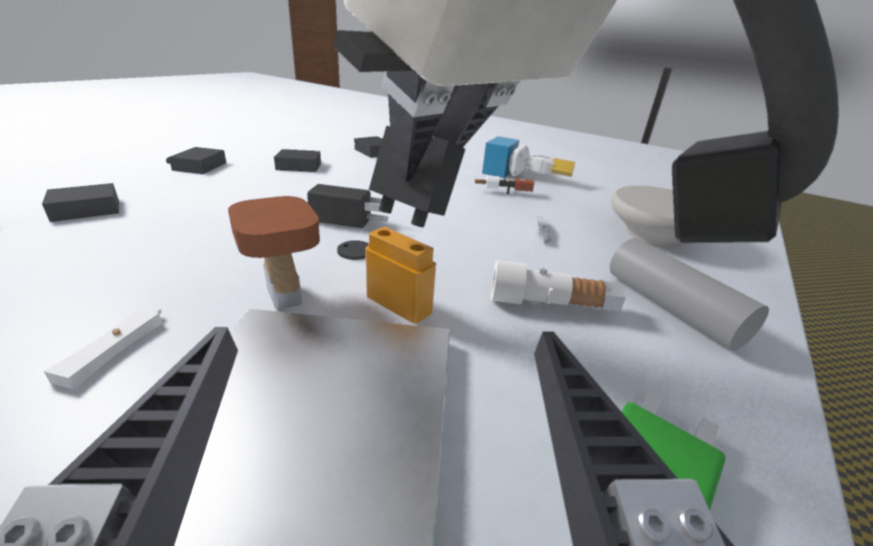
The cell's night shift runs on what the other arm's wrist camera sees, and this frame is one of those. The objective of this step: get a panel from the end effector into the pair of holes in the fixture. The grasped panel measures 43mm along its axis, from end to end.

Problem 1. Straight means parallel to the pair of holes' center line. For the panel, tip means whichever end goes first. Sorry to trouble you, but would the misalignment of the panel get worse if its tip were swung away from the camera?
No
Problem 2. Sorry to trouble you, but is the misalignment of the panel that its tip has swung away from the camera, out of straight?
No
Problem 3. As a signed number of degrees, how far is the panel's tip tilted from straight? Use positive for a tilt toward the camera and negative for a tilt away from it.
+17.2°
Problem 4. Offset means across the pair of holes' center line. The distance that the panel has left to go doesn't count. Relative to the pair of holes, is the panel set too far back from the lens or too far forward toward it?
Too far forward toward the lens, 5 mm.
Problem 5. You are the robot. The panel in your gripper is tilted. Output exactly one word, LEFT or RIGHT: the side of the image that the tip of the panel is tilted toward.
LEFT
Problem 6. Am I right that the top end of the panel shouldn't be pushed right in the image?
Yes
